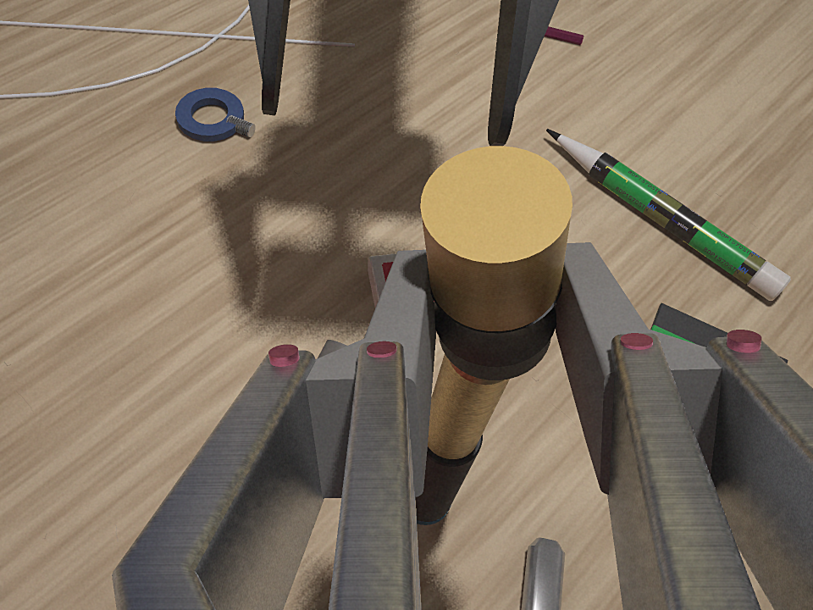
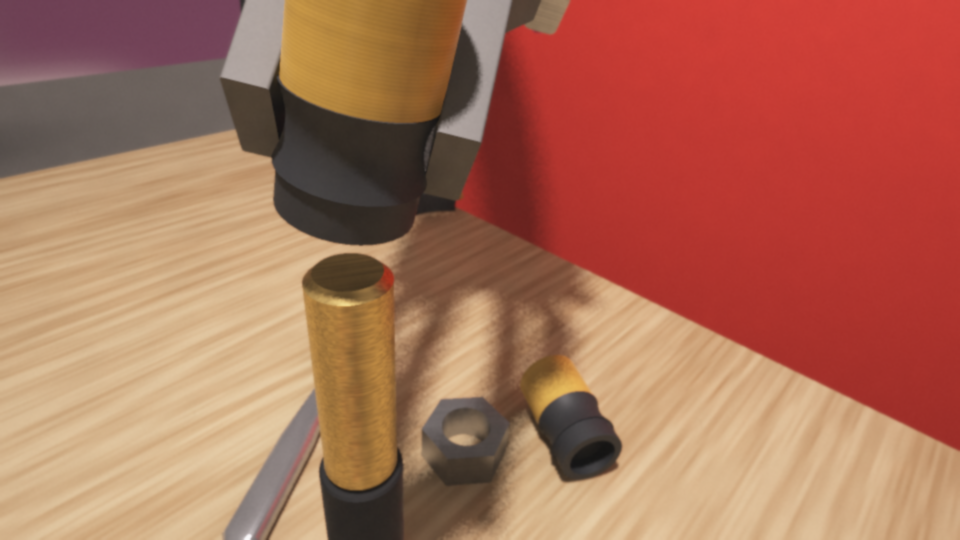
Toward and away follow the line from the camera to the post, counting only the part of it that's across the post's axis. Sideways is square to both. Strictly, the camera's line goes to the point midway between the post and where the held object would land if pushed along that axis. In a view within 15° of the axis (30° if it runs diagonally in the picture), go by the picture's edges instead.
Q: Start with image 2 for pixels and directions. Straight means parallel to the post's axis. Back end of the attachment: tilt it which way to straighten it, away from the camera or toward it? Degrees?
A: Away from the camera, 3.0°

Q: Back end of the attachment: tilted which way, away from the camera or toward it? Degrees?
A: Toward the camera, 3.0°

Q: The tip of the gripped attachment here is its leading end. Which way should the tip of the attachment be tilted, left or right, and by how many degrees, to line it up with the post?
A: Right, 10.6 degrees

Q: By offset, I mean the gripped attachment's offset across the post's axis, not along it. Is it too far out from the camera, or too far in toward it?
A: Too far out from the camera, 2.0 mm.

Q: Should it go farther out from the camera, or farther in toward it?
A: Farther in toward the camera, 2.0 mm.
